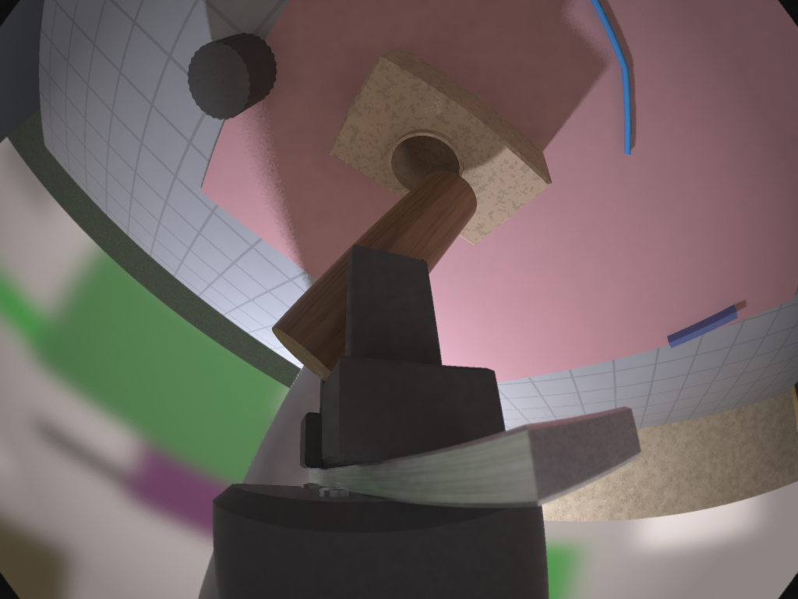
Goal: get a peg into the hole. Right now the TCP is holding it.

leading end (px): (448, 197)
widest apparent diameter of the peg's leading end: 61 px
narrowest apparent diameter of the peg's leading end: 45 px
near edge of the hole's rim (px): (433, 137)
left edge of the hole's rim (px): (391, 157)
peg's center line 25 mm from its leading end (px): (418, 230)
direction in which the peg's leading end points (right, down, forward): [0.54, -0.69, 0.48]
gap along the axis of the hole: 8.0 mm
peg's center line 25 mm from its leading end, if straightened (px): (439, 236)
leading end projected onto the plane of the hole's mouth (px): (451, 187)
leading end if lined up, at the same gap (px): (421, 176)

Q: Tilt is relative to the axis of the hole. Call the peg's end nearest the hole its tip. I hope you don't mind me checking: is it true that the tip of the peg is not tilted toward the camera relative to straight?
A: No

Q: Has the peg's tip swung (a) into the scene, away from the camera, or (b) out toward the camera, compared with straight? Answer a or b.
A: b

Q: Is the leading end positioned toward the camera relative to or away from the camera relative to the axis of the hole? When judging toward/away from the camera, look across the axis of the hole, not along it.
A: away

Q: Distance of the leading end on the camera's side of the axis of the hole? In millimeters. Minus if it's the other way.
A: -6.1

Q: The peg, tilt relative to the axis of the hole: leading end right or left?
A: right

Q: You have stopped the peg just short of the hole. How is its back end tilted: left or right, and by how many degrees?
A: Left, 18°
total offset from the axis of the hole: 14.6 mm
